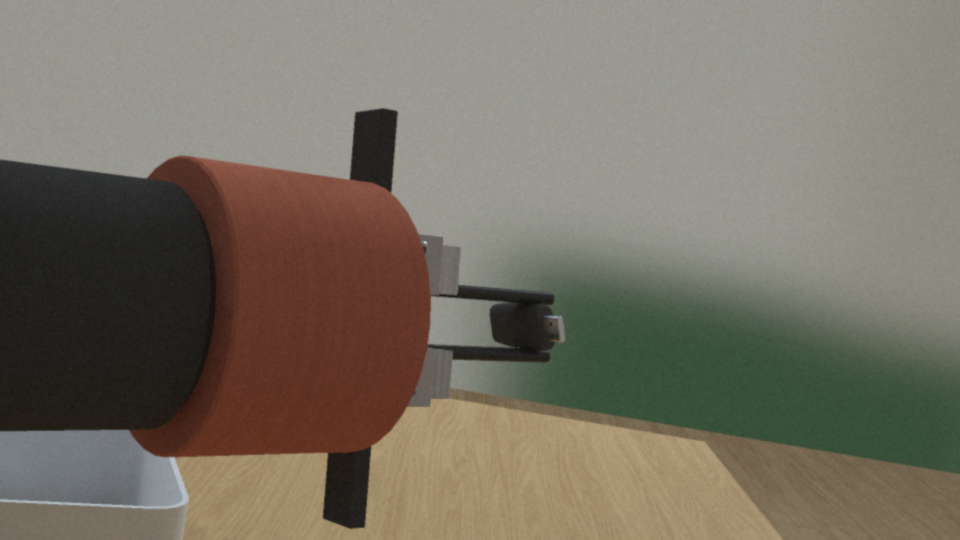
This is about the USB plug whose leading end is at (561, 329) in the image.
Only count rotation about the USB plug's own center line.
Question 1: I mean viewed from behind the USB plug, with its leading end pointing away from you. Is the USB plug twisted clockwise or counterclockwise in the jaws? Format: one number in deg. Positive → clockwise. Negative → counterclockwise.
16

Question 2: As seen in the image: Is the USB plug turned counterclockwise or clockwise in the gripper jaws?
counterclockwise

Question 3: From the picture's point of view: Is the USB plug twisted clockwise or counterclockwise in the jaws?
counterclockwise

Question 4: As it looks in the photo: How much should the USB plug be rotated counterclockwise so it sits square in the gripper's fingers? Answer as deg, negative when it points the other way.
-16
